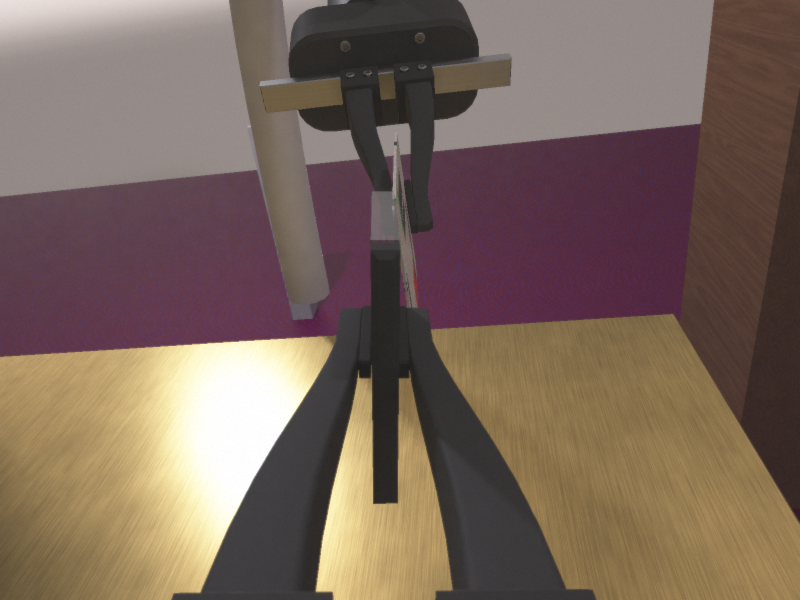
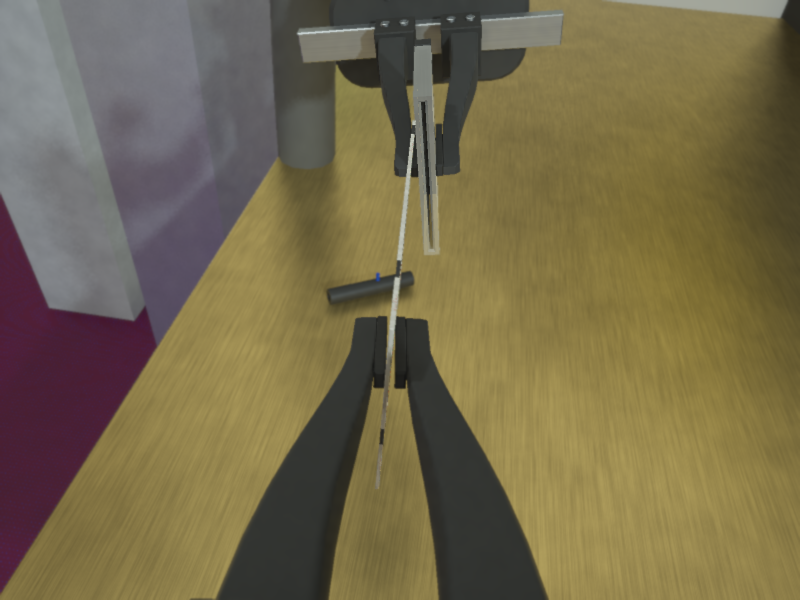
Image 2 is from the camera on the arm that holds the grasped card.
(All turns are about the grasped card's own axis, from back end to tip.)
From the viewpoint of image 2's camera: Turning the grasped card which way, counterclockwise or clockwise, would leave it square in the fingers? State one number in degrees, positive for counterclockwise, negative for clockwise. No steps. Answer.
3

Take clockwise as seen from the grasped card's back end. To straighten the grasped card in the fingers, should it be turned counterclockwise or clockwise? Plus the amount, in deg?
3° counterclockwise

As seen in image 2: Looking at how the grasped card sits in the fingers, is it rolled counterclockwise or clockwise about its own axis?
Clockwise
